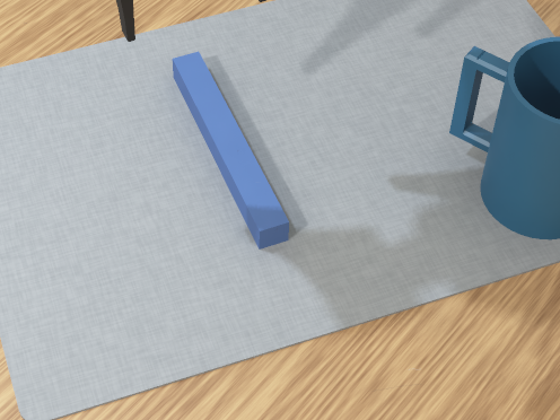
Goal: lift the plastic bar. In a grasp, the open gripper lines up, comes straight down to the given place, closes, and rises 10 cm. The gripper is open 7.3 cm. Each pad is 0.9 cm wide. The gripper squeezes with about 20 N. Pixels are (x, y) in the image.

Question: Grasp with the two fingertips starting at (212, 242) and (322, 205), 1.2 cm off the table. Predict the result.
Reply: It's held firmly, and lifts cleanly.
